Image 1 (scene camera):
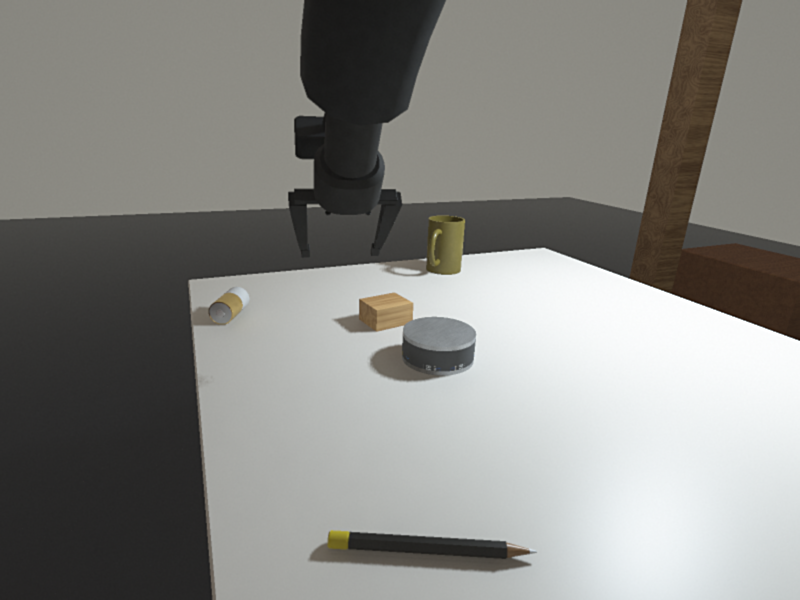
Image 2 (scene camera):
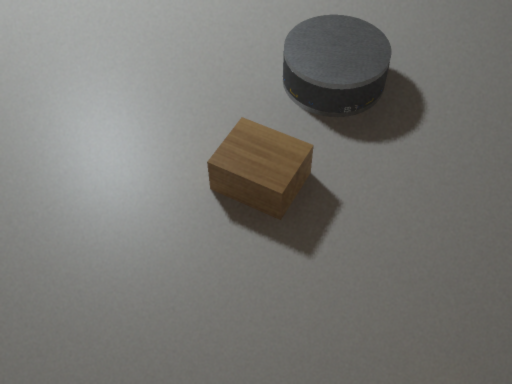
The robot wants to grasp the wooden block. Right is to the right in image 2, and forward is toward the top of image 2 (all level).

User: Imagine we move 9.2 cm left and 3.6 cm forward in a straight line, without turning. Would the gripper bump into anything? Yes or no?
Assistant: No
